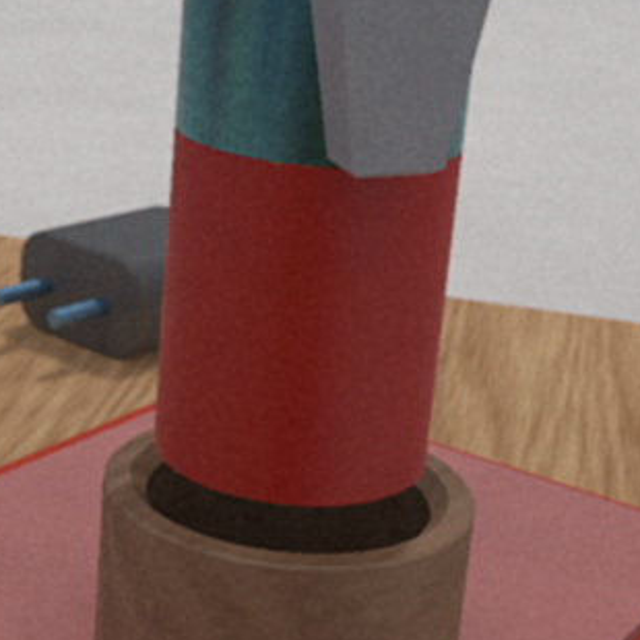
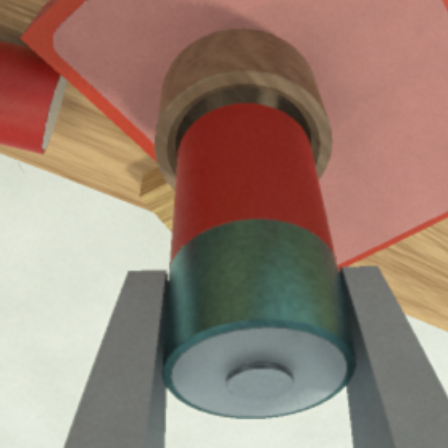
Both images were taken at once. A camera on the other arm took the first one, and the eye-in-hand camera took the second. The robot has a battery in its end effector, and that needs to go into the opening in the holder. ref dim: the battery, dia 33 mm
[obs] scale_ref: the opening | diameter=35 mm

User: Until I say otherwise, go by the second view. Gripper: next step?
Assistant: It's lined up and straight, so guide it straight in.
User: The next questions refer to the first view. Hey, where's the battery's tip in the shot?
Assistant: (289, 450)
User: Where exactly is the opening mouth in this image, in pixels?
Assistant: (288, 481)
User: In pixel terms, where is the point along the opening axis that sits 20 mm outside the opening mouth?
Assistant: (303, 327)
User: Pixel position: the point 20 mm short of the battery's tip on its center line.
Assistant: (303, 293)
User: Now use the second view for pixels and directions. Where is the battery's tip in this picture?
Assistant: (244, 159)
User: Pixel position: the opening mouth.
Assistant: (243, 151)
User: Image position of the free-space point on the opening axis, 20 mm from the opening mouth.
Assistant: (247, 202)
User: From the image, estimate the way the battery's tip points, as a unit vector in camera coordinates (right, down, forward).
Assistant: [0.00, -0.74, 0.67]
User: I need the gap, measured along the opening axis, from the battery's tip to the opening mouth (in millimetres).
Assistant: 4 mm
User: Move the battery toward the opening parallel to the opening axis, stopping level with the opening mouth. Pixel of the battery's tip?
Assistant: (243, 149)
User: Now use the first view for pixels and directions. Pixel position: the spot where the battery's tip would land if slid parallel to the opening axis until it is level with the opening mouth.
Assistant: (286, 482)
